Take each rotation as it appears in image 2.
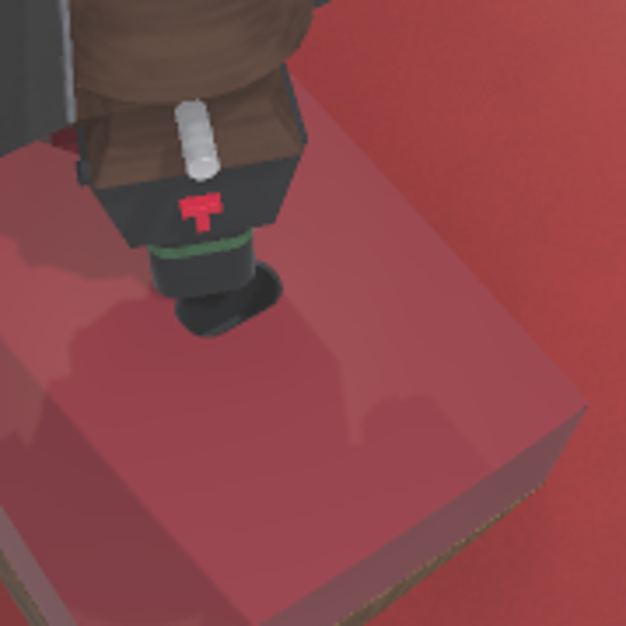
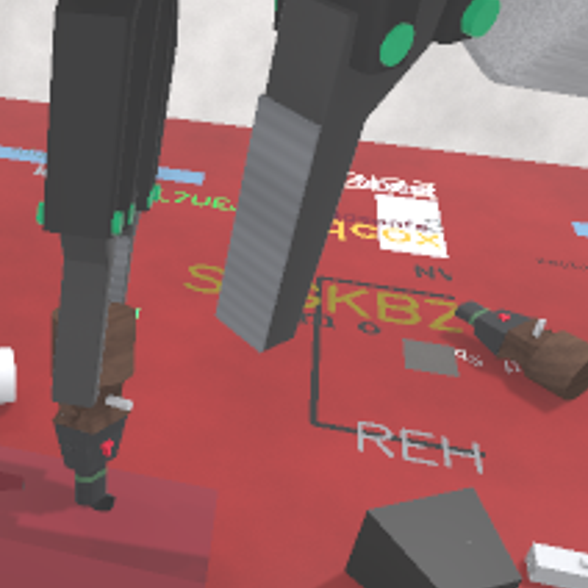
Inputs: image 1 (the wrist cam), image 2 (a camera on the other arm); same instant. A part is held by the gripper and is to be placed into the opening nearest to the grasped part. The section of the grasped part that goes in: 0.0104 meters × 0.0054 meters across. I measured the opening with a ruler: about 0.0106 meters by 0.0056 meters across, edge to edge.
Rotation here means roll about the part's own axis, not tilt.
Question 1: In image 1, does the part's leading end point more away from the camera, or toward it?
away
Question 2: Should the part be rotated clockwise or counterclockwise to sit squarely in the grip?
counterclockwise
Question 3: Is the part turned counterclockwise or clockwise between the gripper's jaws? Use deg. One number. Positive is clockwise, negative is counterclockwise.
24
